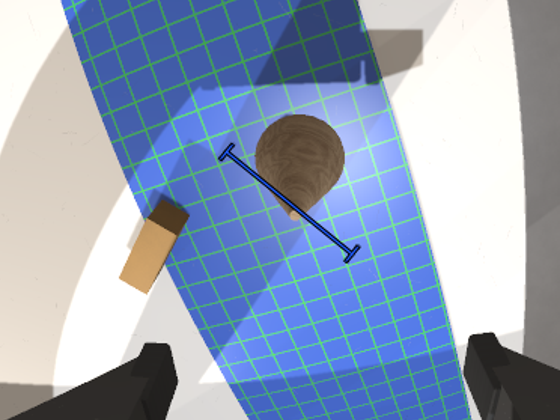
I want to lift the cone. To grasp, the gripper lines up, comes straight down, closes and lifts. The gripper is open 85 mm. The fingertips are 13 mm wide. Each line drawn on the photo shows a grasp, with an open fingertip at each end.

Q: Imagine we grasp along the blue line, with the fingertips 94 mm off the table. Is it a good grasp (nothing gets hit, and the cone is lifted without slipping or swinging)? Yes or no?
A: Yes
